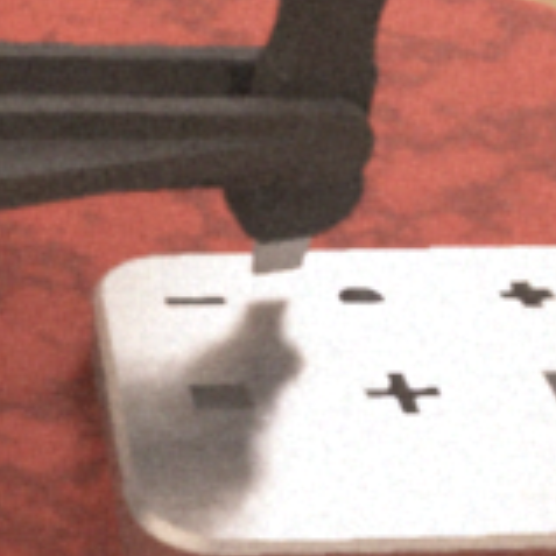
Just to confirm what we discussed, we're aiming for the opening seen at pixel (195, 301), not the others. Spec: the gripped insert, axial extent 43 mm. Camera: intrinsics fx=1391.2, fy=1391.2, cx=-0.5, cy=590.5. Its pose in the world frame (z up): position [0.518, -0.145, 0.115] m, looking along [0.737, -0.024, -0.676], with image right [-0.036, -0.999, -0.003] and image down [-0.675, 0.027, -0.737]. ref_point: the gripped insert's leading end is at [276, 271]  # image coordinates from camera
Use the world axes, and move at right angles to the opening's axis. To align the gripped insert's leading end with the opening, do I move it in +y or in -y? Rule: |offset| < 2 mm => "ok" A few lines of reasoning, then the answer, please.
Move right ≈ -10.9 mm, along [-0.22, -0.98, 0.00]
Move away from the camera ≈ -6.2 mm, along [0.98, -0.22, 0.00]
y: -10.9 × -0.98 + -6.2 × -0.22 = 12.0 mm
Answer: +y

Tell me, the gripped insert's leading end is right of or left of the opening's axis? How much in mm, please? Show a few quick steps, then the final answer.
Tip at [276, 271], opening at [195, 301]
Gap along the axis ≈ 2.5 mm
Pushed straight in, it lands at [273, 286]
Its miss has a component of 75.8 px right
Scale that way ≈ 6.95 px/mm
Offset = 75.8 / 6.95 = 10.9 mm
Answer: Right, 10.9 mm

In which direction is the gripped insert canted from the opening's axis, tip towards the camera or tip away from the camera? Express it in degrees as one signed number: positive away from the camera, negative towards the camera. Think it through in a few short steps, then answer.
Tip at [276, 271]
30 mm back along its center line: [315, 75]
If it were straight, that would be at [306, 66]
The difference has a component of 7.6 px towards the camera
At about 3.03 px/mm, that's 7.6 / 3.03 = 2.5 mm
Its back end leans asin(2.5 / 30) = 5° that way, so its tip points away from the camera
Answer: +5

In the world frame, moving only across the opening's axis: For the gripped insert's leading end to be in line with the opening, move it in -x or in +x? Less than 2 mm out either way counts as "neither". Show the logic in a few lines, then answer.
Move right ≈ -10.9 mm, along [-0.22, -0.98, 0.00]
Move away from the camera ≈ -6.2 mm, along [0.98, -0.22, 0.00]
x: -10.9 × -0.22 + -6.2 × 0.98 = -3.7 mm
Answer: -x

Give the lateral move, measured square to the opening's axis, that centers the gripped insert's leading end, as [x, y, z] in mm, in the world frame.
[-3.6, 12.0, 0.0]

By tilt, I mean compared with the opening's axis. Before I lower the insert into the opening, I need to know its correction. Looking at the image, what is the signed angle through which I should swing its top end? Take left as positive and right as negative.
2°

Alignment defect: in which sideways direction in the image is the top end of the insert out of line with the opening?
Right

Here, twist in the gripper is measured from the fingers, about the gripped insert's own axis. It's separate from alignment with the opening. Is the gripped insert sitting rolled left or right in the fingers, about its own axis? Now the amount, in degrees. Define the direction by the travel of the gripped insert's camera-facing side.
Can't tell exactly from this view: somewhere between 4° left and 24° right. A closer look or another angle would help.

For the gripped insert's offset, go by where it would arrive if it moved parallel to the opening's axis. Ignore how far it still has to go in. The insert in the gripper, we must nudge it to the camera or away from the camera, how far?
To the camera, 6.2 mm.

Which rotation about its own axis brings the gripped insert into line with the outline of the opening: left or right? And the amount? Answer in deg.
Hard to tell from this view: probably between 20° left and 9° right. A closer look or another angle would help.

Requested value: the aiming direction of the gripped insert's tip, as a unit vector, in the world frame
[0.09, 0.02, -1.00]

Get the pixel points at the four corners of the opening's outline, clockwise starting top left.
[165, 298], [223, 297], [225, 304], [167, 305]

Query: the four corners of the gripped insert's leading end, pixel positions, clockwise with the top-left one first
[249, 271], [298, 264], [302, 270], [253, 277]

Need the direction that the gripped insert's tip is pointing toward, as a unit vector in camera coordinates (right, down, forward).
[-0.02, 0.67, 0.74]

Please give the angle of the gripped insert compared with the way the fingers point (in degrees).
91°
